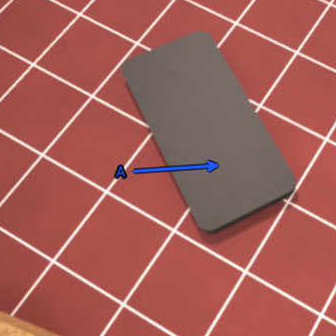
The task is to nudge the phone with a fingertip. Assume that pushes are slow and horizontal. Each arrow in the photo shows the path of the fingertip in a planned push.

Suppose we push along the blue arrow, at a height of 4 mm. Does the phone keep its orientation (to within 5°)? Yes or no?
No
